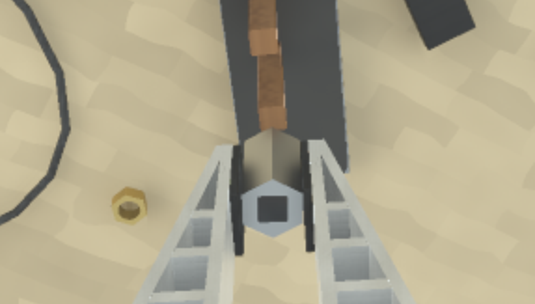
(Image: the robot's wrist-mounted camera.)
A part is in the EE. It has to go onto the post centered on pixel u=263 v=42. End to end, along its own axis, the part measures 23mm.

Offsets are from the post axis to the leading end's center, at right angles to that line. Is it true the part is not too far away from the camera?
No

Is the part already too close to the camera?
No

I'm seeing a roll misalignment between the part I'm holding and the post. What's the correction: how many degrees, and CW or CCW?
5.2° CCW

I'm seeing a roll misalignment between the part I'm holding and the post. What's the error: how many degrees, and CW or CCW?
5.2° CW

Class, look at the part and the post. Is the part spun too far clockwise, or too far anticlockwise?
clockwise

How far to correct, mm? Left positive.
1.4 mm

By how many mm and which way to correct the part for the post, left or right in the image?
1.4 mm left

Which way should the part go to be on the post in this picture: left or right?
left
